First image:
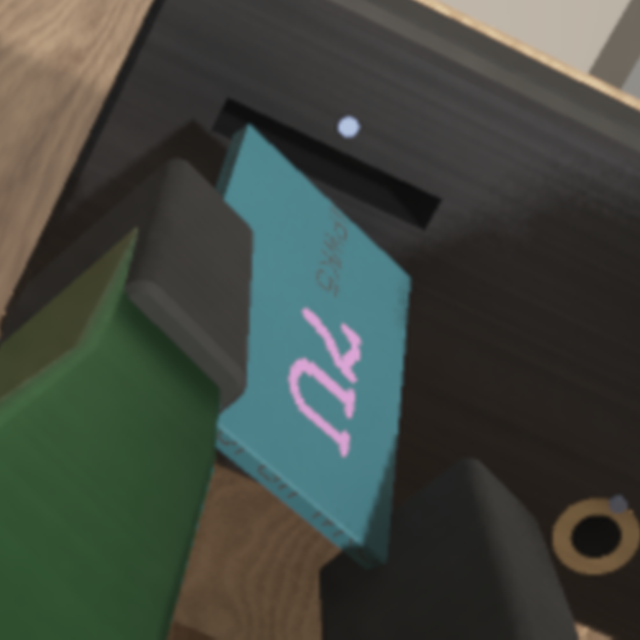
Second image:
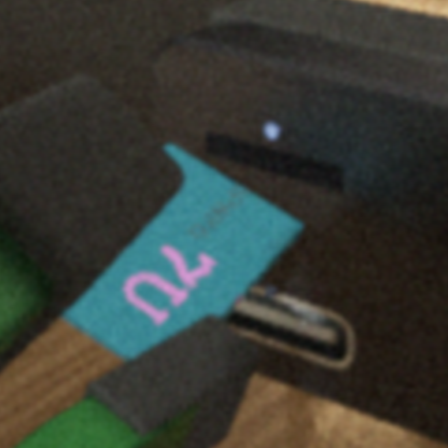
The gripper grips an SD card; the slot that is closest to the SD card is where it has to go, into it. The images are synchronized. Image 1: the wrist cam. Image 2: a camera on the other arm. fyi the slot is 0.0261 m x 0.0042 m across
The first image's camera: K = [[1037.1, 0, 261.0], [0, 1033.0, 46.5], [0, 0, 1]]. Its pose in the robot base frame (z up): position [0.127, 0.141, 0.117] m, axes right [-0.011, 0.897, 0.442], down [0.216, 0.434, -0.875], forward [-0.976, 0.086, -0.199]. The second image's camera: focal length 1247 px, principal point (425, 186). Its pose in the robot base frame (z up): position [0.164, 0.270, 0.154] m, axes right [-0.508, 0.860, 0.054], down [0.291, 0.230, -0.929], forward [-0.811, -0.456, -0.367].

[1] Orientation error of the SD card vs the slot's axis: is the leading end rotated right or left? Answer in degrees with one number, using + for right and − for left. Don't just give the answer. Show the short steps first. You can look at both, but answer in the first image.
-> Leading end at (324, 206)
30 mm back along its center line: (274, 458)
If it were straight, that would be at (344, 358)
The difference has a component of 85.1 px left
At about 13.49 px/mm, that's 85.1 / 13.49 = 6.3 mm
Its rear end leans asin(6.3 / 30) = 12° that way, so its leading end points right
Final answer: +12
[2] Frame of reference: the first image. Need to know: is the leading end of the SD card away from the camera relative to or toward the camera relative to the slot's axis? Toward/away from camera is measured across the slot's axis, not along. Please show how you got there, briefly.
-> The first image: leading end at (324, 206), slot at (327, 164)
The second image: leading end at (236, 187), slot at (272, 161)
Let g be the gap along the axis, d the offset away from the first image's camera, and s the offset to the right in the first image
s ≈ -1.0 mm
In the first image it looks 4.1 mm out along the axis: 0.33 g + 0.94 d + 0.01 s = 4.1
In the second image it looks 6.5 mm out along the axis: 0.66 g - 0.03 d - 0.75 s = 6.5
Solving: g = 8.8 mm, d = 1.3 mm
Final answer: away
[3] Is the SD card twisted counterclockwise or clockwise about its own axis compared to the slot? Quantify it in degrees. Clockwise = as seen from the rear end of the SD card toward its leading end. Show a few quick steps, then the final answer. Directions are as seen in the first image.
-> Across its leading end, its midline runs from (241, 128) to (402, 280)
Matched to the slot, that would run from (216, 155) to (429, 256)
So it's rolled about 21° clockwise
Final answer: clockwise, 21°
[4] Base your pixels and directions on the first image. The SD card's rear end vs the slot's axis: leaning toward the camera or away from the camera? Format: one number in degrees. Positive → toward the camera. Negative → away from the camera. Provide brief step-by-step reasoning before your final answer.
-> Leading end at (324, 206)
30 mm back along its center line: (274, 458)
If it were straight, that would be at (344, 358)
The difference has a component of 104.3 px away from the camera
At about 12.14 px/mm, that's 104.3 / 12.14 = 8.6 mm
Its rear end leans asin(8.6 / 30) = 17° that way, so its leading end points toward the camera
Final answer: -17
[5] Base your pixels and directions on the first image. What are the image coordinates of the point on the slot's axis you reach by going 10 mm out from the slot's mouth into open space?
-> (332, 197)
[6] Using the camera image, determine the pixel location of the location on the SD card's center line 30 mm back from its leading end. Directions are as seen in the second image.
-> (100, 323)
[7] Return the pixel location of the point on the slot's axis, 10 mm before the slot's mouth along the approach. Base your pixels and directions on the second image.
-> (231, 179)
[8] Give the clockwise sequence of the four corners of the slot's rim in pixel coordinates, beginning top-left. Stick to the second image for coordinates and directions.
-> (205, 130), (344, 167), (343, 193), (206, 155)
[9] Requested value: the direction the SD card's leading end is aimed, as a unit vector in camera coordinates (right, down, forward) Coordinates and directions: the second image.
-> [0.50, -0.60, 0.62]
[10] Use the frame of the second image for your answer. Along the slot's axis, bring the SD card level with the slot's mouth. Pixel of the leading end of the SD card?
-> (272, 170)
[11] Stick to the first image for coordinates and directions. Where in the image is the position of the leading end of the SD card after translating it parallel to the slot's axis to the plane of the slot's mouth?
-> (320, 177)
